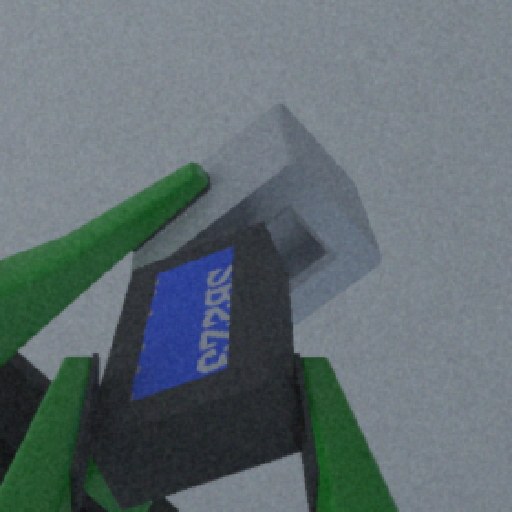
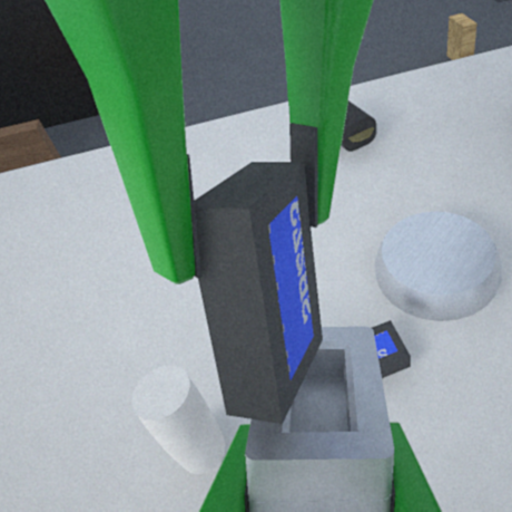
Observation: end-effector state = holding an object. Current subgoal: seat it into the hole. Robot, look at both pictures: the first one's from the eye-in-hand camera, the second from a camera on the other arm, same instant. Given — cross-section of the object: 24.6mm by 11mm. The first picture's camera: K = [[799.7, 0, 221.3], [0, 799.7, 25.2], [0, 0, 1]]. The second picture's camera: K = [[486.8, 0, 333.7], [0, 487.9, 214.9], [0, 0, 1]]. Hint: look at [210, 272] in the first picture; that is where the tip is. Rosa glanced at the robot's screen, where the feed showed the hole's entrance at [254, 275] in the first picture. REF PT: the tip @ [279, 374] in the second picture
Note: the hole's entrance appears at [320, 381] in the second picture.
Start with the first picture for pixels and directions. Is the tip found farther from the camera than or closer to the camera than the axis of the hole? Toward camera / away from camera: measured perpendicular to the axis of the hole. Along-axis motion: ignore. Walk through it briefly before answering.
The first picture: tip at [210, 272], hole at [254, 275]
The second picture: tip at [279, 374], hole at [320, 381]
Let g be the gap along the axis, d the offset away from the first picture's camera, and s the offset to the right in the first picture
s ≈ -7.7 mm
In the first picture it looks -1.3 mm out along the axis: 0.57 g + 0.82 d + 0.04 s = -1.3
In the second picture it looks 1.3 mm out along the axis: 0.77 g - 0.39 d + 0.51 s = 1.3
Solving: g = 4.6 mm, d = -4.4 mm
Answer: closer

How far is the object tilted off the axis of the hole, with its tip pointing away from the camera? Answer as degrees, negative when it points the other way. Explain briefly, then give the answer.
If it were straight, the object would be seen about 34° from end-on
It's seen about 31° from end-on
Its rear end leans 34 - 31 = 3° closer to the camera, so its tip points farther from the camera
Answer: 3

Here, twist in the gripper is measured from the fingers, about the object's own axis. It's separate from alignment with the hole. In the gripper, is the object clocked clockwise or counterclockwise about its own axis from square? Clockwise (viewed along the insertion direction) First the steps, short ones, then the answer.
Across its tip, its midline runs from [146, 295] to [276, 247]
Square in the fingers, that would run from [139, 269] to [281, 274]
So it's rolled about 24° counterclockwise
Answer: counterclockwise

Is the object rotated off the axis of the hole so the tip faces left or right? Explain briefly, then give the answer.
Tip at [210, 272]
30 mm back along its center line: [198, 389]
If it were straight, that would be at [212, 402]
The difference has a component of 13.2 px left
At about 7.34 px/mm, that's 13.2 / 7.34 = 1.8 mm
Its rear end leans asin(1.8 / 30) = 3° that way, so its tip points right
Answer: right

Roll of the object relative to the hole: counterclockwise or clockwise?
clockwise

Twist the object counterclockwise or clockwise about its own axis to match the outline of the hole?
counterclockwise
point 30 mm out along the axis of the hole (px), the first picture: [266, 400]
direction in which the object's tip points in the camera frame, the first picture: [0.04, -0.23, 0.97]
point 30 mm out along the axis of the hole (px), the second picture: [320, 252]
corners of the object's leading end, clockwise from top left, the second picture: [276, 335], [323, 340], [282, 425], [226, 416]
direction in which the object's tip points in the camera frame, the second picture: [0.08, 0.93, 0.37]
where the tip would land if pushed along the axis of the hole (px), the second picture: [280, 392]
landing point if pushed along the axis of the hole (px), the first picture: [210, 256]

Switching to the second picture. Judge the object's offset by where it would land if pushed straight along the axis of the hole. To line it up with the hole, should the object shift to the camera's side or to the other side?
the other side

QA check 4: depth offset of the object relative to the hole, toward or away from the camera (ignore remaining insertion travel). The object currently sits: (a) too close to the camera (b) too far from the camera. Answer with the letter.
a
